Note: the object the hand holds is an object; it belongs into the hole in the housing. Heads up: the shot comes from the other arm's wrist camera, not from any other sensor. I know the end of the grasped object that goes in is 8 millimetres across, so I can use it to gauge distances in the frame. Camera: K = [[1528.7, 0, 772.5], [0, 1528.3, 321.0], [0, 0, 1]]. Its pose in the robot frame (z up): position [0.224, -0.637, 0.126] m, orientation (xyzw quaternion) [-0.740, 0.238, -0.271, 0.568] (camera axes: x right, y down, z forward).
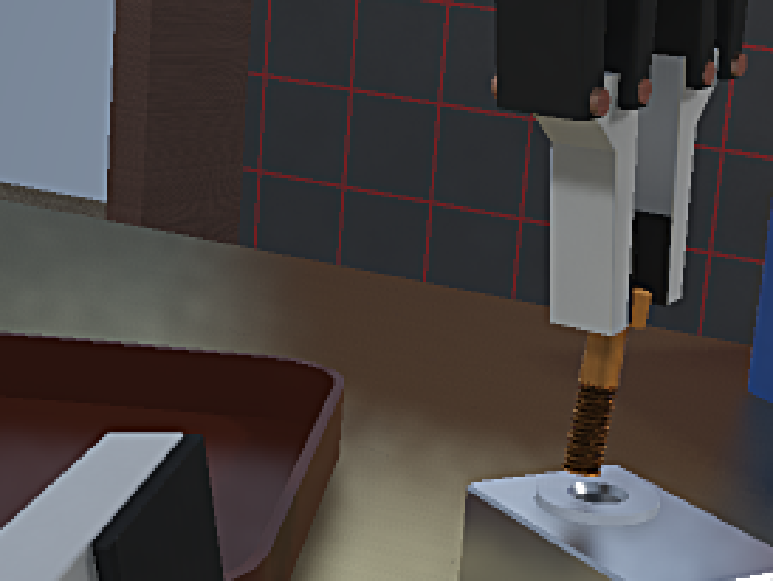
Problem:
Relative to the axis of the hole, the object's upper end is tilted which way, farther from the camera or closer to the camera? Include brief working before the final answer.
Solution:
If it were straight, the object would be seen about 72° from end-on
It's seen about 80° from end-on
Its upper end leans 80 - 72 = 8° farther from the camera, so its bottom points closer to the camera
Answer: Farther

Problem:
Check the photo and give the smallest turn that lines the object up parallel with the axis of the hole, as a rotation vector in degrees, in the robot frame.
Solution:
[4, -9, 0]

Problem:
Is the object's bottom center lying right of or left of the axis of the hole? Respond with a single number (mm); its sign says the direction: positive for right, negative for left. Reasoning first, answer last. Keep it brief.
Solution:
Bottom at [581, 472], hole at [598, 493]
Gap along the axis ≈ 4.6 mm
Pushed straight in, it lands at [578, 494]
Its miss has a component of 19.6 px left
Scale that way ≈ 5.09 px/mm
Offset = 19.6 / 5.09 = 3.9 mm
Answer: -3.9

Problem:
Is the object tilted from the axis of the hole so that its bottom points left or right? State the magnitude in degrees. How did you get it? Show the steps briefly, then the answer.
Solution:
Bottom at [581, 472]
20 mm back along its center line: [600, 372]
If it were straight, that would be at [591, 374]
The difference has a component of 8.3 px right
At about 5.18 px/mm, that's 8.3 / 5.18 = 1.6 mm
Its upper end leans asin(1.6 / 20) = 5° that way, so its bottom points left
Answer: Left, 5°

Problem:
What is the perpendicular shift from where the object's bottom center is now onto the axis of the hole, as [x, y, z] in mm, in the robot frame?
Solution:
[4.3, -0.7, 0.0]

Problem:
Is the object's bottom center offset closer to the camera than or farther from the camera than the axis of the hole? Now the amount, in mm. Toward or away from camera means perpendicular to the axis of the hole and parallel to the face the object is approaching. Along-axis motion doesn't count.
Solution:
Closer, 2.0 mm

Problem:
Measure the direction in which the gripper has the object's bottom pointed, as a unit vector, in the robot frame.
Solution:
[-0.15, -0.07, -0.99]

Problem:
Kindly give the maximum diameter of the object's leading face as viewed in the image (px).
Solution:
39 px

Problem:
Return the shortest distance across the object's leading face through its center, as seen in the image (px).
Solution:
7 px

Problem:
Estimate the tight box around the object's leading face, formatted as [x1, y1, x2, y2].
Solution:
[561, 467, 600, 477]

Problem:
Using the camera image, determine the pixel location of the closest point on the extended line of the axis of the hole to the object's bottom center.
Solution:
[601, 470]
